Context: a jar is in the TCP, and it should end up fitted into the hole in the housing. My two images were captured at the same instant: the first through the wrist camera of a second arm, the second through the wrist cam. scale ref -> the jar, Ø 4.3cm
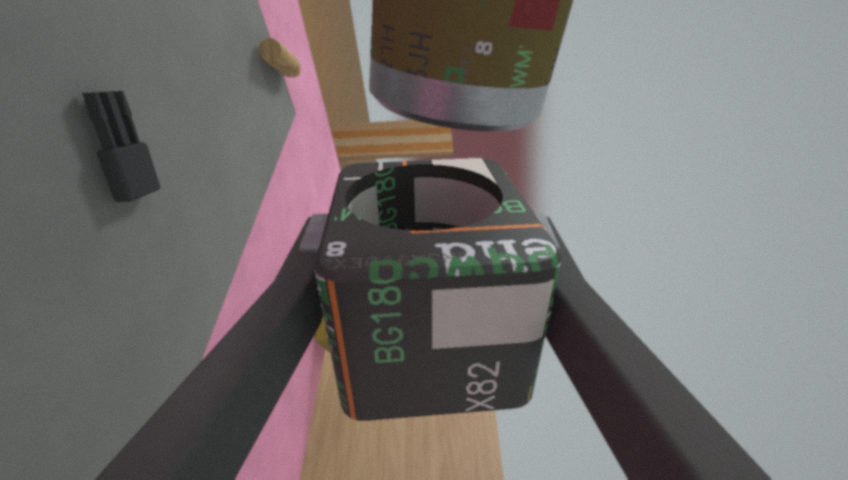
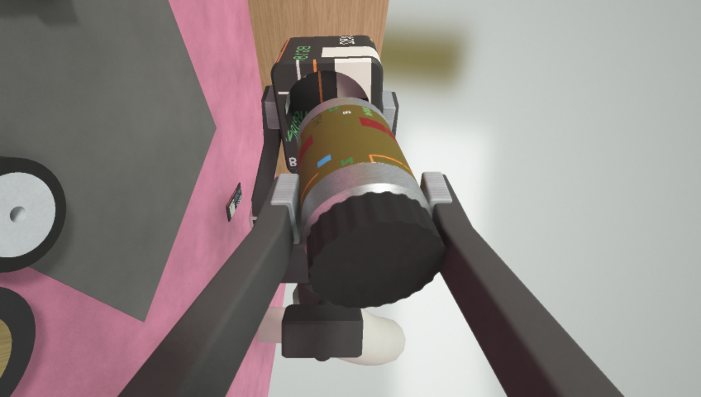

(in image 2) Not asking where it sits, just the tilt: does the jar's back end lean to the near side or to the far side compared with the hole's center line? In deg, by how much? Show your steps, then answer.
Leading end at (343, 139)
50 mm back along its center line: (362, 212)
If it were straight, that would be at (344, 209)
The difference has a component of 3.5 px to the far side
At about 2.17 px/mm, that's 3.5 / 2.17 = 1.6 mm
Its back end leans asin(1.6 / 50) = 2° that way, so its leading end points to the near side
Final answer: Far side, 2°
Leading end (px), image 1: (453, 105)
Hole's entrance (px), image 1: (423, 191)
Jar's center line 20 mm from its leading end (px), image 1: (468, 15)
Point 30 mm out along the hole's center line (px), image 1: (422, 81)
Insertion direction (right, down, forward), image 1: [0.01, 0.85, 0.52]
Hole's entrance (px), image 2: (327, 114)
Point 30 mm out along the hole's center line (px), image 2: (326, 142)
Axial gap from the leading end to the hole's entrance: 24.3 mm
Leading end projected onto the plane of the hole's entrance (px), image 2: (342, 117)
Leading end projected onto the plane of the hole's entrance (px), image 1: (451, 193)

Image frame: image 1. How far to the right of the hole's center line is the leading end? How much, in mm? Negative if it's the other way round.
7.9

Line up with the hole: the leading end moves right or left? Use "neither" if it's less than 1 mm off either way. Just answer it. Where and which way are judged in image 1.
Left
